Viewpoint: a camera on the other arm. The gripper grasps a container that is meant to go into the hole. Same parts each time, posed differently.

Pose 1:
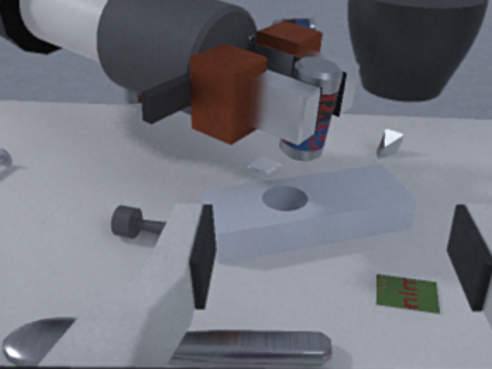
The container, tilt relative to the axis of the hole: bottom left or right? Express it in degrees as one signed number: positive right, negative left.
-8
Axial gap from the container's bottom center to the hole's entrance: 29.8 mm

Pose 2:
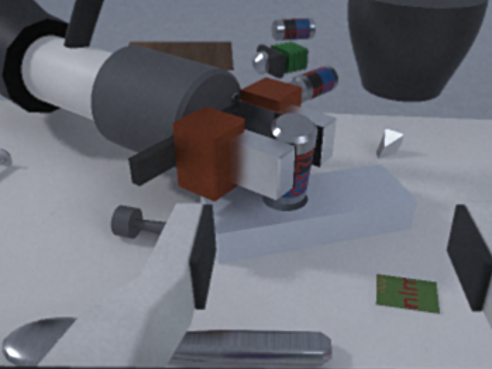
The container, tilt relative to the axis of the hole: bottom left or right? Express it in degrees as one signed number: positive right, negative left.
-4
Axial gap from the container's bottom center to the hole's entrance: 3.9 mm

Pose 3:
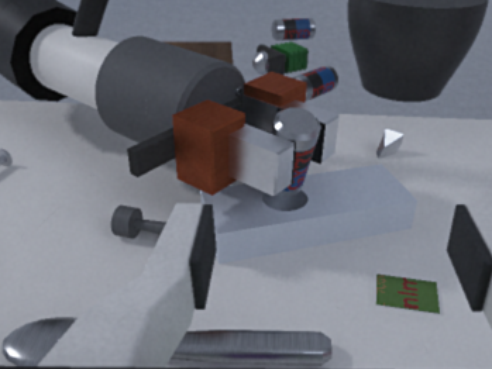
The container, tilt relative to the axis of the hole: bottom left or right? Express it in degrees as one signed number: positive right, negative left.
-8
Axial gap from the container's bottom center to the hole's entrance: 8.4 mm

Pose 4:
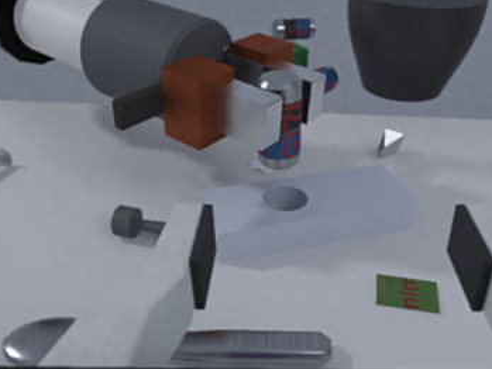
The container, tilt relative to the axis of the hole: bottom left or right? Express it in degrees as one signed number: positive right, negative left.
2
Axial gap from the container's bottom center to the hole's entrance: 20.2 mm

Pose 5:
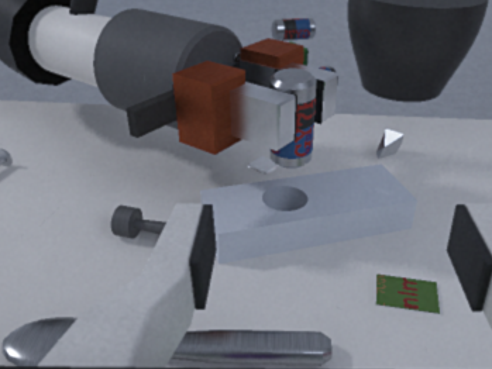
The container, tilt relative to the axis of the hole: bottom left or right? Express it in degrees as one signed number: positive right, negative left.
1
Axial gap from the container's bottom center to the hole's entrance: 21.6 mm

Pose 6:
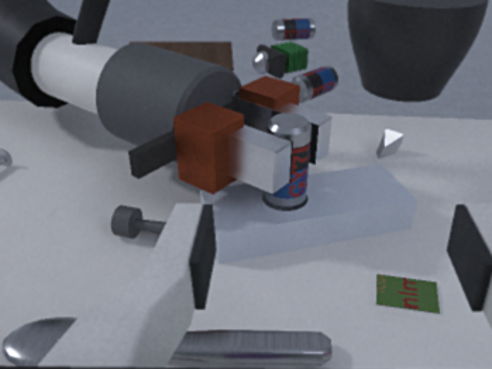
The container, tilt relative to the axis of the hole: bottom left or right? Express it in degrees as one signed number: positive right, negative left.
0
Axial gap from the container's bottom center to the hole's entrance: 0.2 mm

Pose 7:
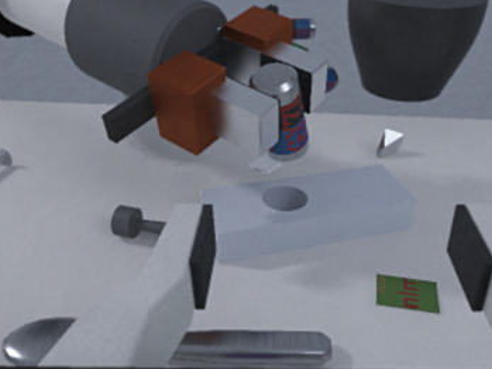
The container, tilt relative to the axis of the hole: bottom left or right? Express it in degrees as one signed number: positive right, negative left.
11
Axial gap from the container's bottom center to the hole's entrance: 29.3 mm
